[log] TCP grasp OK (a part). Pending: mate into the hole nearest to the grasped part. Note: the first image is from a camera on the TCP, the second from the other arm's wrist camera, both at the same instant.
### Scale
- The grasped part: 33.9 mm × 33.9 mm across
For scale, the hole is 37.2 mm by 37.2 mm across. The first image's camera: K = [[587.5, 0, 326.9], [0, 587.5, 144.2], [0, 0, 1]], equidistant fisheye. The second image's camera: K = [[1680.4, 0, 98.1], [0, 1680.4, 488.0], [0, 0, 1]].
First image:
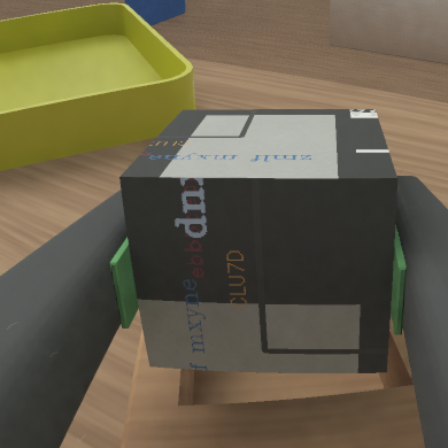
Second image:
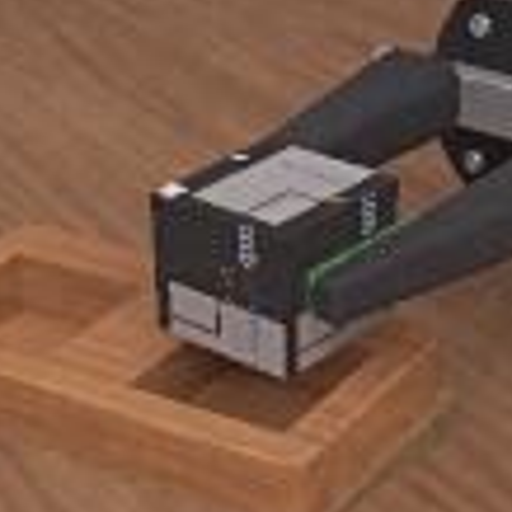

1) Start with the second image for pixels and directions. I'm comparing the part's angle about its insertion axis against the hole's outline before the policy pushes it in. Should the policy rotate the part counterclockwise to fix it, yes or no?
Yes.
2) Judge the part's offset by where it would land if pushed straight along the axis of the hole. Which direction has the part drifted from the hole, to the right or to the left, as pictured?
It has drifted to the right.
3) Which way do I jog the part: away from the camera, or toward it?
toward
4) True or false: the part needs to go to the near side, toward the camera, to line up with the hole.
True
